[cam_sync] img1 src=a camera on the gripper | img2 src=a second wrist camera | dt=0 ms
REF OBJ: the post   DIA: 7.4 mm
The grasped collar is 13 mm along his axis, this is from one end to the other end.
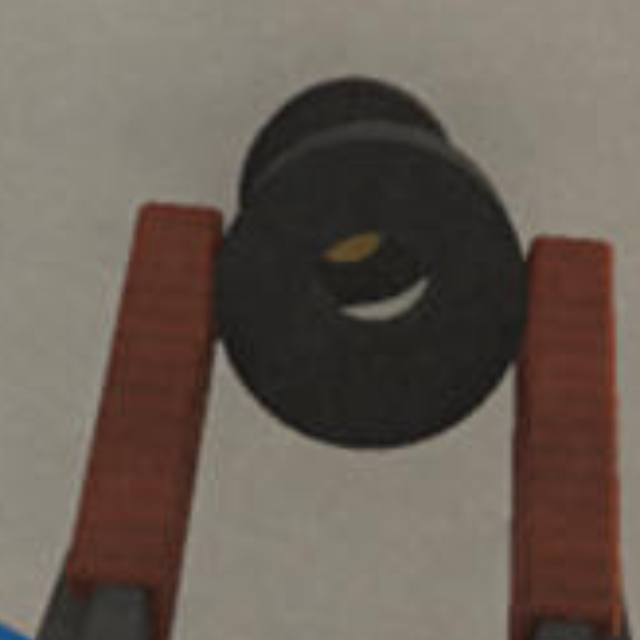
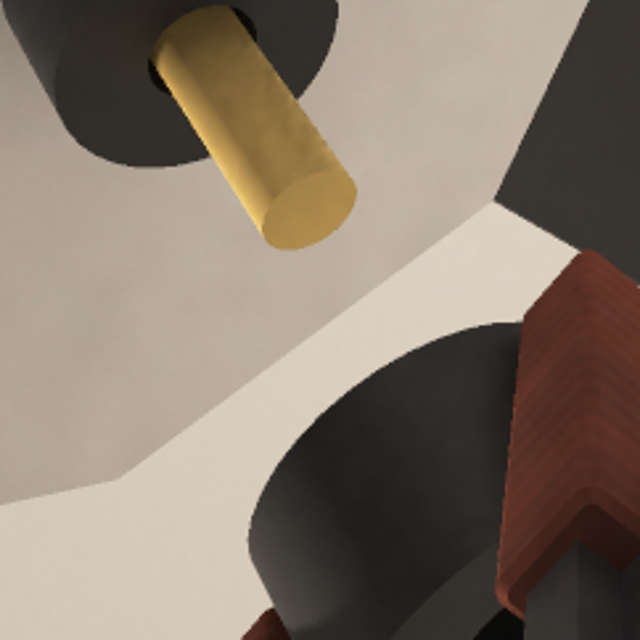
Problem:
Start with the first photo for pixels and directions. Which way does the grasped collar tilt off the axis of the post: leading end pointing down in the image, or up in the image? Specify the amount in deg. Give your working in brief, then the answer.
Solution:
Leading end at (373, 264)
10 mm back along its center line: (372, 287)
If it were straight, that would be at (371, 286)
The difference has a component of 1.1 px down in the image
At about 13.08 px/mm, that's 1.1 / 13.08 = 0.1 mm
Its tail end leans asin(0.1 / 10) = 1° that way, so its leading end points up in the image
Answer: up, 1°
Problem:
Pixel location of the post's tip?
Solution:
(344, 222)
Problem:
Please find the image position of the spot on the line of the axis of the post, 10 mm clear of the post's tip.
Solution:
(341, 239)
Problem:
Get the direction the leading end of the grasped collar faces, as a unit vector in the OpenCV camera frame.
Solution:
[-0.03, -0.05, 1.00]
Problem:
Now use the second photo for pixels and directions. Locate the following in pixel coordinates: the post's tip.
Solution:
(310, 210)
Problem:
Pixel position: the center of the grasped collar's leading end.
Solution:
(420, 457)
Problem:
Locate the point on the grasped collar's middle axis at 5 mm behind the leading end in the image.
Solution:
(460, 519)
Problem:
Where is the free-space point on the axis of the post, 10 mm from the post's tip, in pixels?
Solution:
(376, 308)
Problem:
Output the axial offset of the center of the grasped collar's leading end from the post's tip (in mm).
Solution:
20.3 mm
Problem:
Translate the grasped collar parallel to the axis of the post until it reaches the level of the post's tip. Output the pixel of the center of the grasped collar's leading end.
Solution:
(281, 241)
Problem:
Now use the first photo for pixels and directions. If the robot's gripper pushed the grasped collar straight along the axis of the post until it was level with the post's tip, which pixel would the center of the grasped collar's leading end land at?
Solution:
(377, 227)
